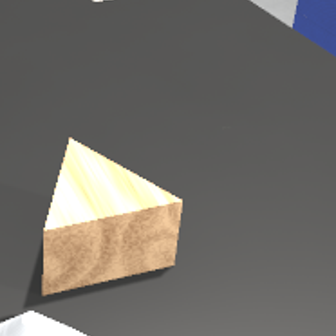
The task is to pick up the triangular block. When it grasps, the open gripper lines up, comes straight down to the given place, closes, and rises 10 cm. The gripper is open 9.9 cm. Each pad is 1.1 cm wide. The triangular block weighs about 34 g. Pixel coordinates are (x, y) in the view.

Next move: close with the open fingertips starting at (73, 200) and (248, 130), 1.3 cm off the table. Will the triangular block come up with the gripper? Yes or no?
No
